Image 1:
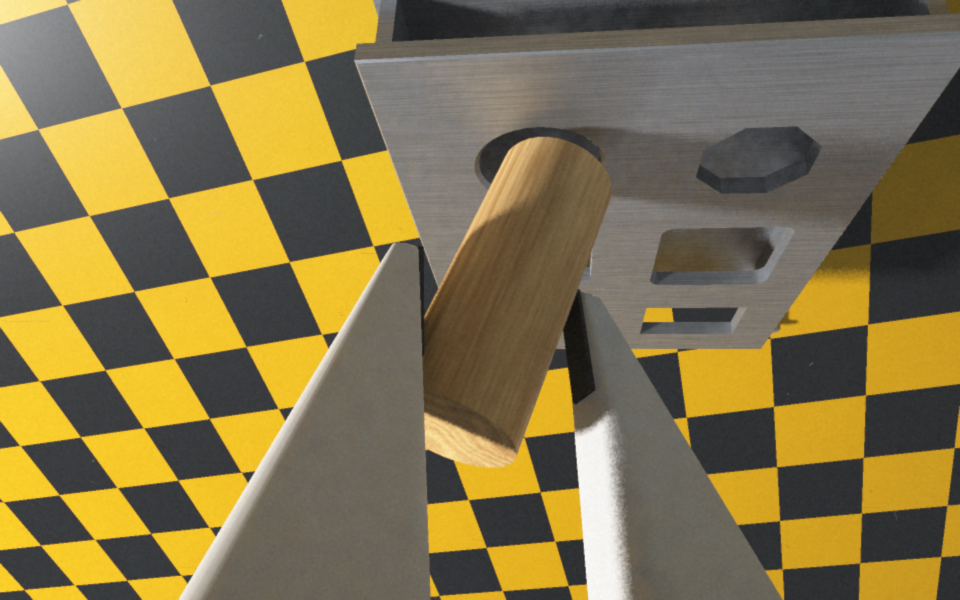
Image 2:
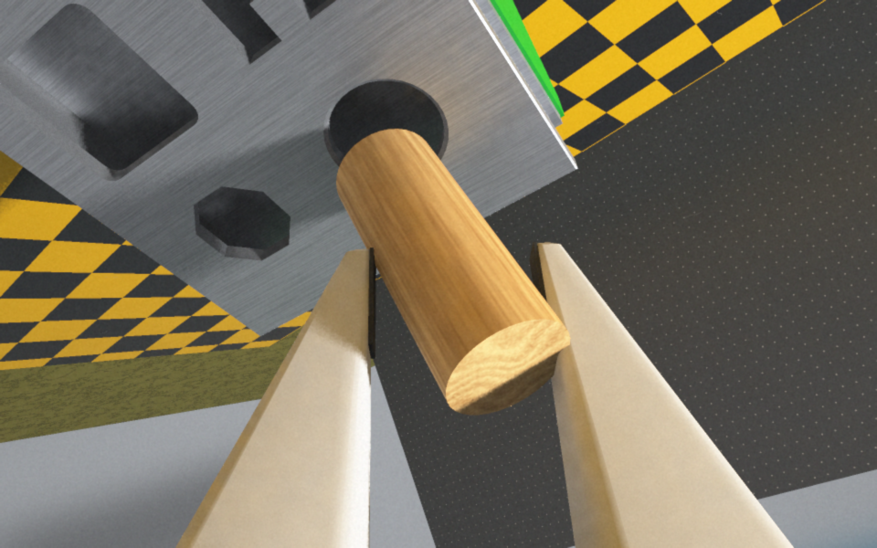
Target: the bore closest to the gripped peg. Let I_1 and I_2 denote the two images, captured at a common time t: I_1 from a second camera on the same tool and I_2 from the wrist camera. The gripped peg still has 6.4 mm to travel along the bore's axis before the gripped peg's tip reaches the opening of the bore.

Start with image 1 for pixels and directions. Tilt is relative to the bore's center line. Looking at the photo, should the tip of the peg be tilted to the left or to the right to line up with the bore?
To the left.
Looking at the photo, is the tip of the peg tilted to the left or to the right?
To the right.
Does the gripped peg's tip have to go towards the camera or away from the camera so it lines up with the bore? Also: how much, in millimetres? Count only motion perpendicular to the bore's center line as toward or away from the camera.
4 mm away
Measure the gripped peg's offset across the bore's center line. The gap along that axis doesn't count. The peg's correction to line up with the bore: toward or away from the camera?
Away
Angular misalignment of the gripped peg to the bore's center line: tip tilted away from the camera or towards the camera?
away
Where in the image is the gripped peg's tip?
[556, 182]
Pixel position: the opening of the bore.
[539, 168]
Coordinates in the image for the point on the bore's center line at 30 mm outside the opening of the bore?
[538, 302]
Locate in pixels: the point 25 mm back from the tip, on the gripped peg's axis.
[514, 278]
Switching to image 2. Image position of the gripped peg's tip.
[386, 174]
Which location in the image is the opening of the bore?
[386, 136]
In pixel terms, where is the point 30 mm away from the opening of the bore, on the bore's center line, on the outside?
[384, 227]
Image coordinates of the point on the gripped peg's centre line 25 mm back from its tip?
[432, 247]
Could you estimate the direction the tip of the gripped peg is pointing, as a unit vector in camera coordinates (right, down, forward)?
[-0.40, -0.65, 0.65]
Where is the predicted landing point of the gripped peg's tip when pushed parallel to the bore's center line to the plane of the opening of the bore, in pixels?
[386, 157]
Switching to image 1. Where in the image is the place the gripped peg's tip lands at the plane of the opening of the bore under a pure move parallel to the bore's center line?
[555, 155]
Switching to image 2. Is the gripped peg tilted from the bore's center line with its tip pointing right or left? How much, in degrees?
21° left
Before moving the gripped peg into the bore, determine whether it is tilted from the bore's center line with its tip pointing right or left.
left
